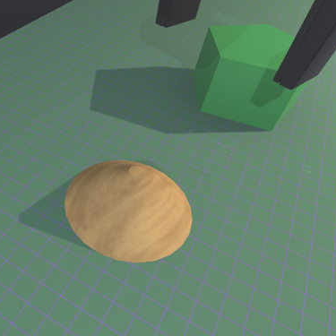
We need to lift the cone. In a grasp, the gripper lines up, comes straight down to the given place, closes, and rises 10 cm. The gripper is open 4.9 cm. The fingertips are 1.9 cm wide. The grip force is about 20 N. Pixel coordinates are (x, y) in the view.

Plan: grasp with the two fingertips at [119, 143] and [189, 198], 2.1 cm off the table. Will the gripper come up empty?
Yes
